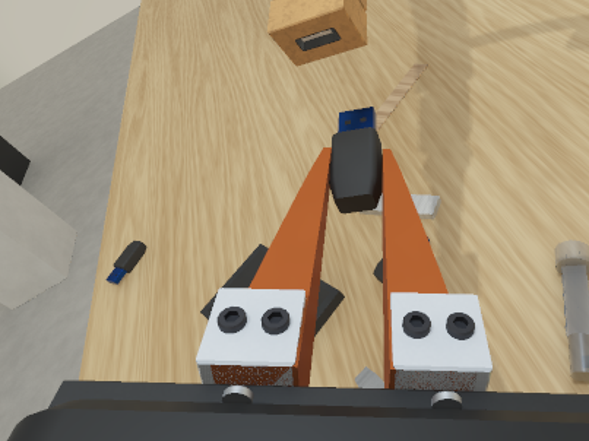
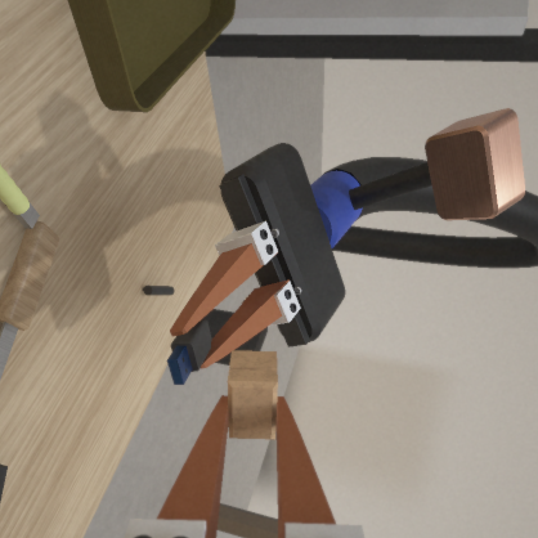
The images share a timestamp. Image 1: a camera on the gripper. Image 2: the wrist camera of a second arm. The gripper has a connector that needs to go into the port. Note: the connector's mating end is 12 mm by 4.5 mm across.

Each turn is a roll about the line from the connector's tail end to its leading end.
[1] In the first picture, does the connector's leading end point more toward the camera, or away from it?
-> away
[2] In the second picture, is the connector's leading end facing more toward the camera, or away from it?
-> toward
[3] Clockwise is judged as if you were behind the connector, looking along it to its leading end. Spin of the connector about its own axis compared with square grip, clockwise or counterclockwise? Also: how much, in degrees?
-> counterclockwise, 15.0°
